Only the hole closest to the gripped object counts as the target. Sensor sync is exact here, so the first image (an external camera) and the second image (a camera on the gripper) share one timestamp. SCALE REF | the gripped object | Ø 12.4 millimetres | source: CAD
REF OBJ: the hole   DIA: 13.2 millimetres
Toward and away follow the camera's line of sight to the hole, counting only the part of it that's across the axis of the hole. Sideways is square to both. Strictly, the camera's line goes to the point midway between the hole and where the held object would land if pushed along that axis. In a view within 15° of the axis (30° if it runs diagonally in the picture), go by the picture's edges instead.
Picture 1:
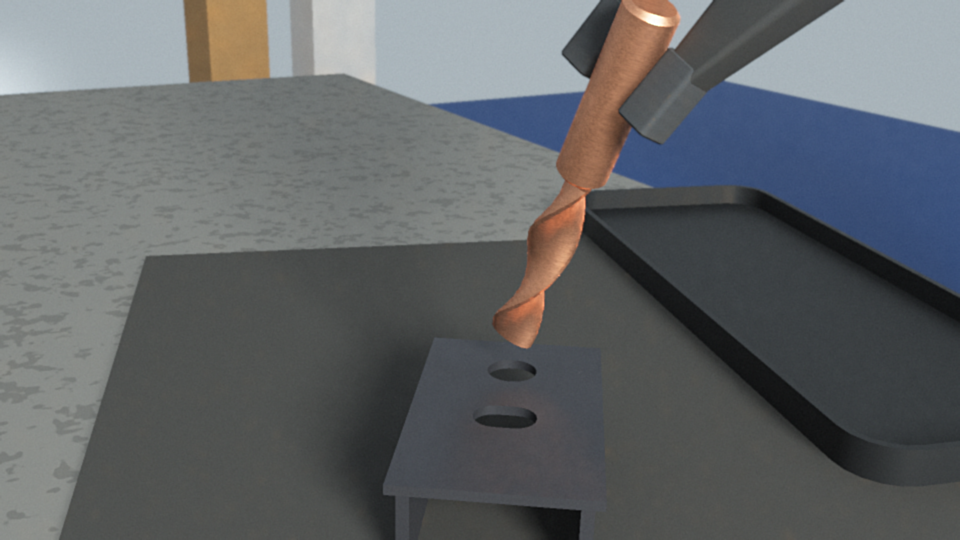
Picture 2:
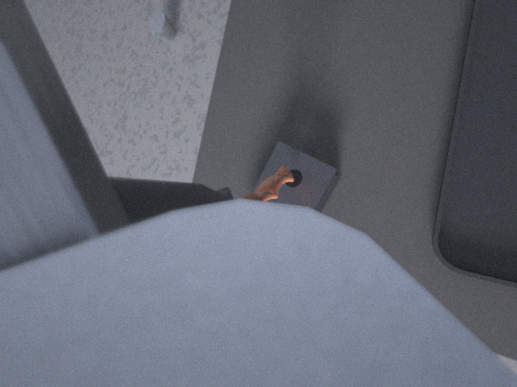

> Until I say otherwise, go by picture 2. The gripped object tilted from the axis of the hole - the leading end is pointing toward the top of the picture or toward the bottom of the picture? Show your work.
Leading end at (286, 174)
30 mm back along its center line: (271, 188)
If it were straight, that would be at (265, 165)
The difference has a component of 19.5 px toward the bottom of the picture
At about 1.79 px/mm, that's 19.5 / 1.79 = 10.9 mm
Its tail end leans asin(10.9 / 30) = 21° that way, so its leading end points toward the top of the picture
Final answer: Up

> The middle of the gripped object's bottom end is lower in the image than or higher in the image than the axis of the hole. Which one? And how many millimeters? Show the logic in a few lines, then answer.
Leading end at (286, 174), hole at (293, 177)
Gap along the axis ≈ 10.3 mm
Pushed straight in, it lands at (292, 176)
Its miss has a component of 1.2 px toward the top of the picture
Scale that way ≈ 1.47 px/mm
Offset = 1.2 / 1.47 = 0.8 mm
Final answer: Higher, 0.8 mm

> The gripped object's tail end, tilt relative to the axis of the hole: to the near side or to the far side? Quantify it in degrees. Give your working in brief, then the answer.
Leading end at (286, 174)
30 mm back along its center line: (271, 188)
If it were straight, that would be at (265, 165)
The difference has a component of 11.4 px to the near side
At about 1.56 px/mm, that's 11.4 / 1.56 = 7.3 mm
Its tail end leans asin(7.3 / 30) = 14° that way, so its leading end points to the far side
Final answer: Near side, 14°

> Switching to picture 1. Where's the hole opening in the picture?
(512, 370)

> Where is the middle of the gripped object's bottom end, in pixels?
(511, 334)

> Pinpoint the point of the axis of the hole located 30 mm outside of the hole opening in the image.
(516, 264)

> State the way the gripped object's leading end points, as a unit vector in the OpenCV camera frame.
[-0.27, 0.71, 0.65]

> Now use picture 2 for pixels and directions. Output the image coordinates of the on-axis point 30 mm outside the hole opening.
(273, 170)

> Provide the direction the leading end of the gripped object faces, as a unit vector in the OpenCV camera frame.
[0.38, -0.33, 0.86]

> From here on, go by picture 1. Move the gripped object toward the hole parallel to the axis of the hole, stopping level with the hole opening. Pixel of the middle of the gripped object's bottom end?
(510, 369)
